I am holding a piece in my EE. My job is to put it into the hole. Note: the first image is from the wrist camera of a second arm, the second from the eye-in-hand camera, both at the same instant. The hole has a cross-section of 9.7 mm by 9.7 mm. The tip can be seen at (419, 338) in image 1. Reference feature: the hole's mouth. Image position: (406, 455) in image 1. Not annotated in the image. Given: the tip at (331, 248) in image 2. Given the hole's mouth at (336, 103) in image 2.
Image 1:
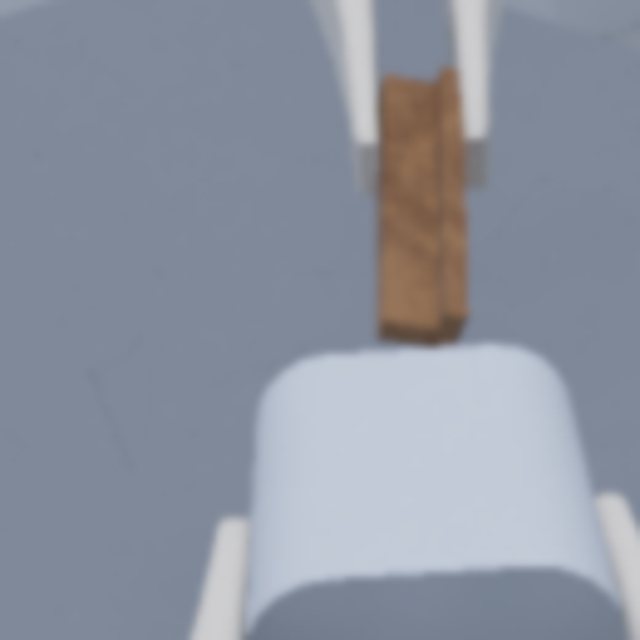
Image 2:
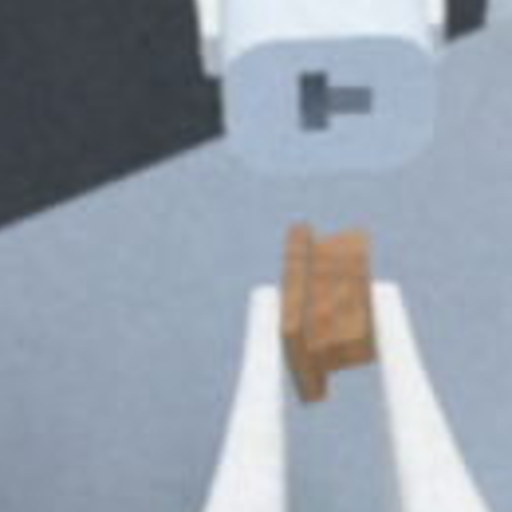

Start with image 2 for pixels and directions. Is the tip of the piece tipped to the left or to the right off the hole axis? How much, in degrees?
right, 2°
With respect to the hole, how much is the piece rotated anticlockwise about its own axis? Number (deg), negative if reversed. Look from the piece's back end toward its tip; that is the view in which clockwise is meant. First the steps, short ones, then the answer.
Across its tip, its midline runs from (298, 258) to (365, 238)
Matched to the hole, that would run from (296, 249) to (366, 247)
So it's rolled about 15° anticlockwise
=> 15
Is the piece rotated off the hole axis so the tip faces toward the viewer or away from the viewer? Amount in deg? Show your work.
Tip at (331, 248)
30 mm back along its center line: (330, 334)
If it were straight, that would be at (349, 435)
The difference has a component of 81.6 px toward the viewer
At about 6.37 px/mm, that's 81.6 / 6.37 = 12.8 mm
Its back end leans asin(12.8 / 30) = 25° that way, so its tip points away from the viewer
=> away, 25°
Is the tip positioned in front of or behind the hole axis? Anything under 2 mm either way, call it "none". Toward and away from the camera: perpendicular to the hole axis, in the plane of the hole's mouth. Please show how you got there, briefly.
Image 2: tip at (331, 248), hole at (336, 103)
Image 1: tip at (419, 338), hole at (406, 455)
Let g be the gap along the axis, d the offset away from image 2's camera, and s the offset to the right in image 2
s ≈ -2.5 mm
In image 2 it looks 17.2 mm out along the axis: 0.6 g + 0.8 d + 0.01 s = 17.2
In image 1 it looks 12.0 mm out along the axis: 0.49 g - 0.87 d + 0.08 s = 12.0
Solving: g = 27.1 mm, d = 1.2 mm
=> none
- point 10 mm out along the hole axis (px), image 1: (401, 404)
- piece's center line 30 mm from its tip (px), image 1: (417, 130)
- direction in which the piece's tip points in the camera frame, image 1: [0.01, 0.85, -0.53]
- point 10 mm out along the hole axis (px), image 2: (341, 150)
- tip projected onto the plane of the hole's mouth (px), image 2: (318, 112)
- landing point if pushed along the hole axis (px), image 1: (433, 466)
